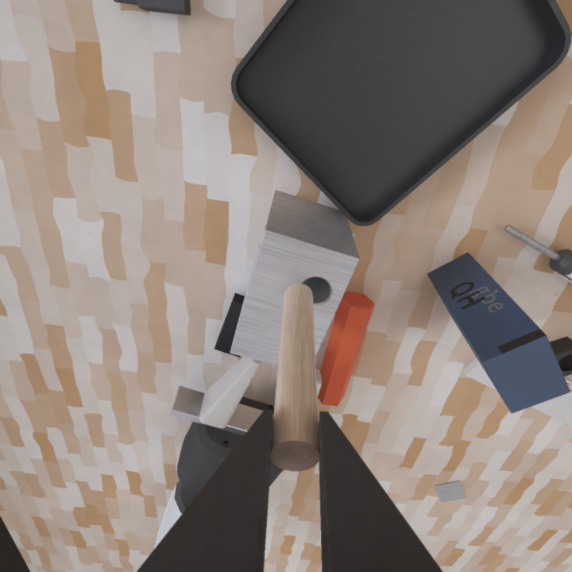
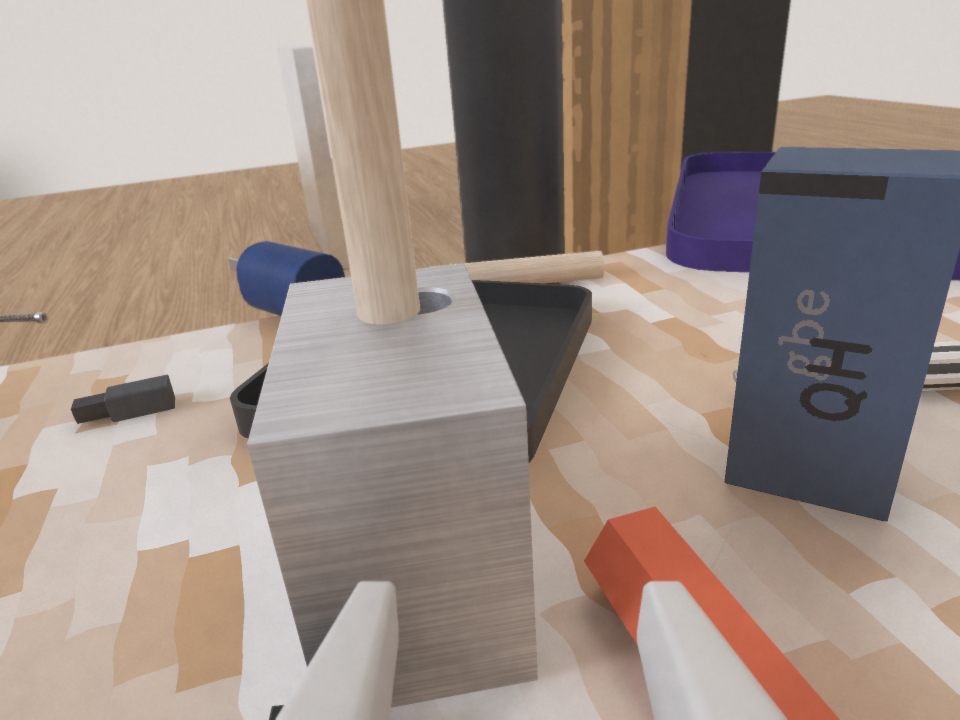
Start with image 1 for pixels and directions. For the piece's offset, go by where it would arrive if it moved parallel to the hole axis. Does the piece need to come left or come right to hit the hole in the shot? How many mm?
Right, 9 mm

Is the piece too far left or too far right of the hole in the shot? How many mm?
Left, 9 mm

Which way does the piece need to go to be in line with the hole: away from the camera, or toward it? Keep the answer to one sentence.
It needs to go toward the camera.
